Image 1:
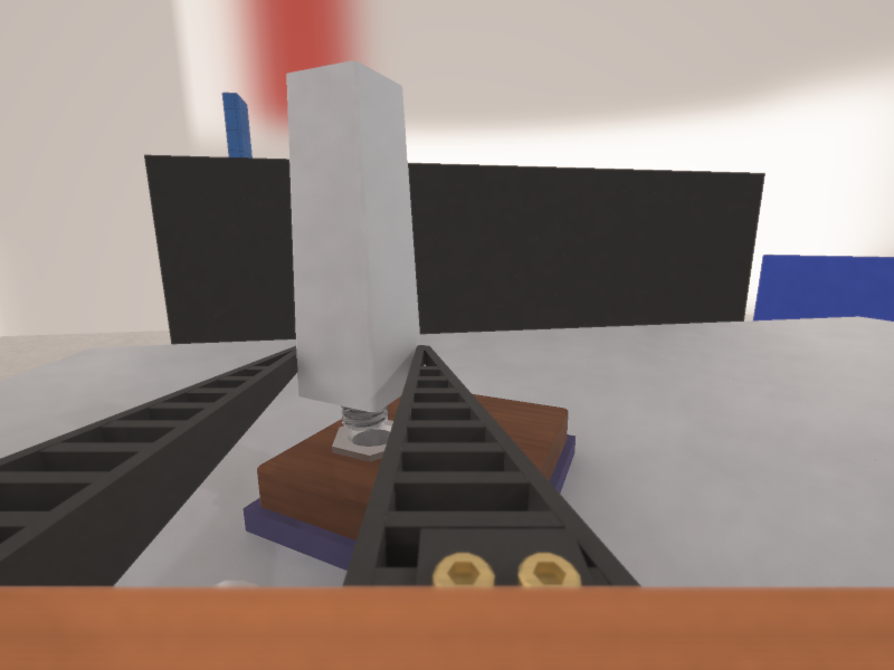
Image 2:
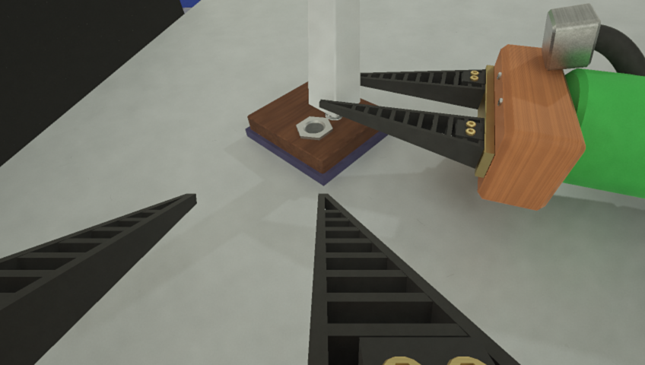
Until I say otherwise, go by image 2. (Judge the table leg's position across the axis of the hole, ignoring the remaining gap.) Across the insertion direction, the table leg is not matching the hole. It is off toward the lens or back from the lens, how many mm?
Toward the lens, 6.3 mm.
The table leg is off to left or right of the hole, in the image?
Right
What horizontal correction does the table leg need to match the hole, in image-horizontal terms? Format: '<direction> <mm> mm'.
left 18.3 mm
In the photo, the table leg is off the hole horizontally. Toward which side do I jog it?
The left side
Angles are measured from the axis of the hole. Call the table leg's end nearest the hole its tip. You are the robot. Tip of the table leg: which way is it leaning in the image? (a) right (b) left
b
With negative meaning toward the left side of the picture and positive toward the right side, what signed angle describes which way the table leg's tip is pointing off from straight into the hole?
-3°
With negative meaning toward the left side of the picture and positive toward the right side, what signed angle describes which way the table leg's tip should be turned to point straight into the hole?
+3°
